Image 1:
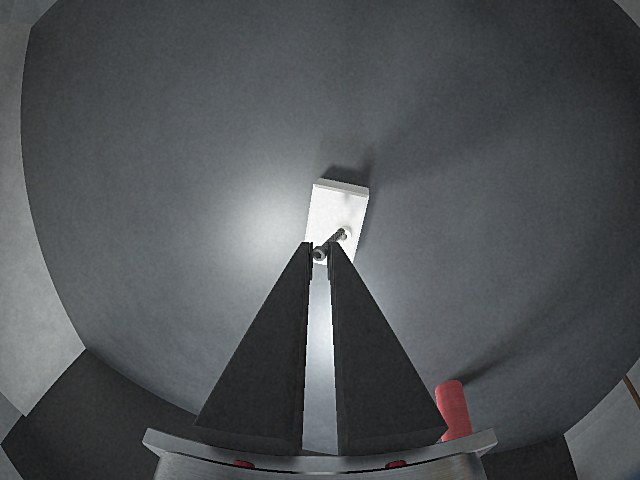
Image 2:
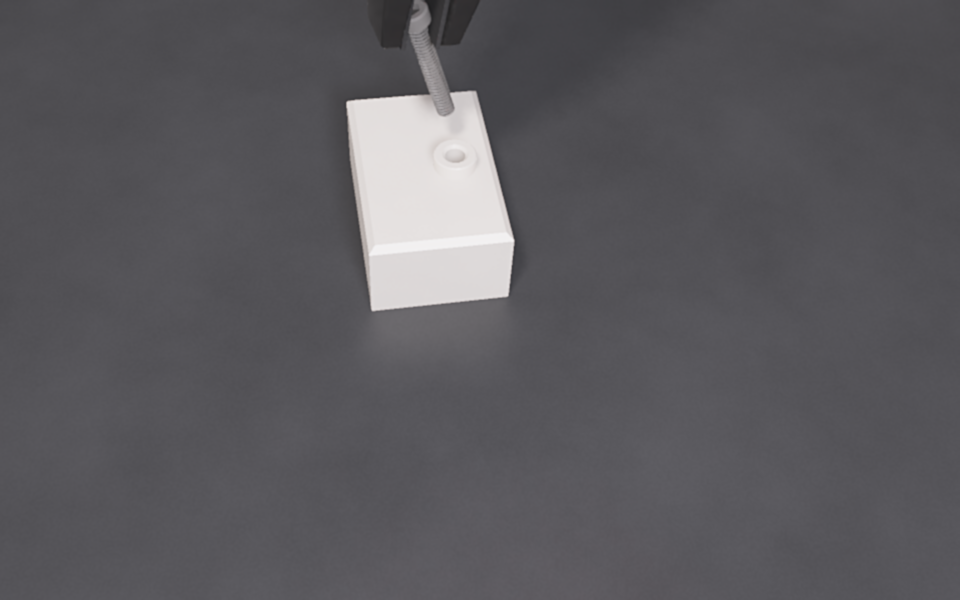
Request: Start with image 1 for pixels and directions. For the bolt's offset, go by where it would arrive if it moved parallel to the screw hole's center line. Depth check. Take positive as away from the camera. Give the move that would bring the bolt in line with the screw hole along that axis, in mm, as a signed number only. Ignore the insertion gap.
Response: +8.7
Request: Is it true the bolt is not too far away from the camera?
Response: Yes
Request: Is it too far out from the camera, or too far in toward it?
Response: Too far in toward the camera, 8.7 mm.
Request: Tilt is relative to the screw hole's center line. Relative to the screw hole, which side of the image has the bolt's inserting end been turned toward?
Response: Right
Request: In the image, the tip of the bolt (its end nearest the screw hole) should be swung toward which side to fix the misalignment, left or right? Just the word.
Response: left
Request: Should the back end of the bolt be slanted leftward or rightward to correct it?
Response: It should be slanted rightward.
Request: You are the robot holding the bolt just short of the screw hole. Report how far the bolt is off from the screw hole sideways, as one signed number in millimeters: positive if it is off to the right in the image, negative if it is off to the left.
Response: -1.8 mm
